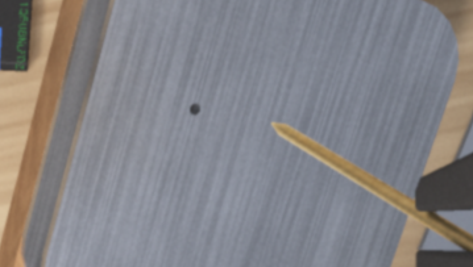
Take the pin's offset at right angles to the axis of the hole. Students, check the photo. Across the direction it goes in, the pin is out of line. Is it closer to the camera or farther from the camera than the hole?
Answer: Closer
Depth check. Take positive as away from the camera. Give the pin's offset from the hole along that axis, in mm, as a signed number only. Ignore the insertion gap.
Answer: -2
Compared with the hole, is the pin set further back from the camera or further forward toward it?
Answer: Further forward
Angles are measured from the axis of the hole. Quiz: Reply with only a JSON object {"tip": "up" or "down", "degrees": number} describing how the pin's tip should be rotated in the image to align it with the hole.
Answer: {"tip": "down", "degrees": 15}
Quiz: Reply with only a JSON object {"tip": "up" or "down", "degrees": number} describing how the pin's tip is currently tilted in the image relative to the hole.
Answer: {"tip": "up", "degrees": 15}
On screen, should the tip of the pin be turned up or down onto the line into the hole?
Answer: down
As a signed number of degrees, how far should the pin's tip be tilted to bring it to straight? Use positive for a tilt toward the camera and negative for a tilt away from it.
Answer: -11°
